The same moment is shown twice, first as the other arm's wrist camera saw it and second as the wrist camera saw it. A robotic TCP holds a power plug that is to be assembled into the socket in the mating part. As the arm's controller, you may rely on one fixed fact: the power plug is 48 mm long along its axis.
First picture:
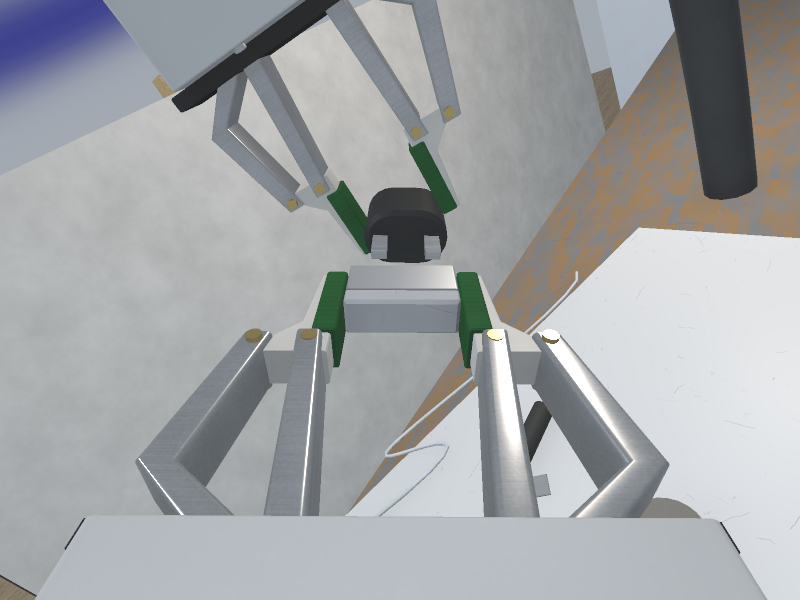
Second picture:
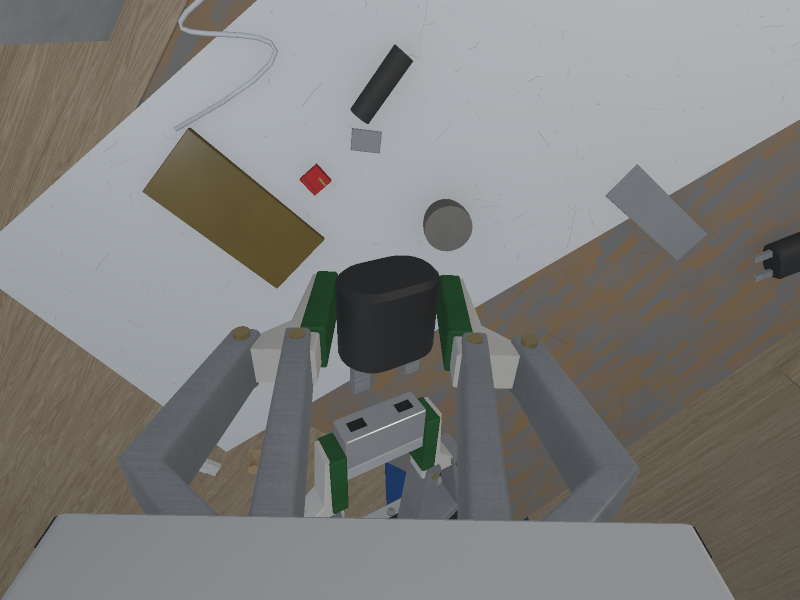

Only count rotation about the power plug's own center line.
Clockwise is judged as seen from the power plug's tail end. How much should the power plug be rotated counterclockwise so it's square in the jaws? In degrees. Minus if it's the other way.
-30
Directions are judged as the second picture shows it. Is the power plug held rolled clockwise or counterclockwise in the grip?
counterclockwise
